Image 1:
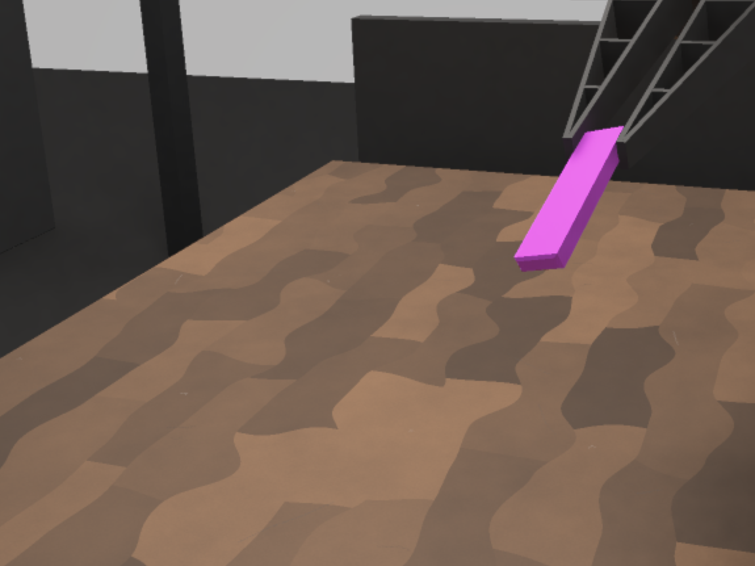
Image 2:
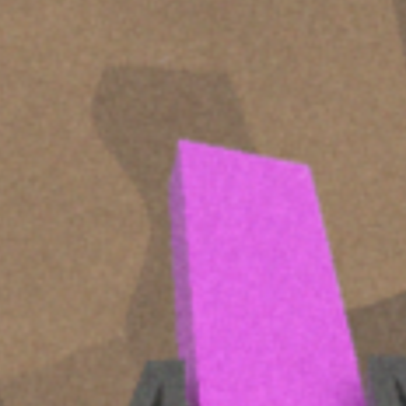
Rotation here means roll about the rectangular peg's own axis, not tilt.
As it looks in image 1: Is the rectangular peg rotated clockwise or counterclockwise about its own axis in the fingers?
Counterclockwise

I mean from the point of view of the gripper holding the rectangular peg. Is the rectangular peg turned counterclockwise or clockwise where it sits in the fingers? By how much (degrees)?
14° clockwise

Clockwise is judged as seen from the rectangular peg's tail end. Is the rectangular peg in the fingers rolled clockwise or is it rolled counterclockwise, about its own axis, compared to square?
Clockwise

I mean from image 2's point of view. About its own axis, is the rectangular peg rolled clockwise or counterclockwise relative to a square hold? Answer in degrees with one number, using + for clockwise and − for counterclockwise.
14
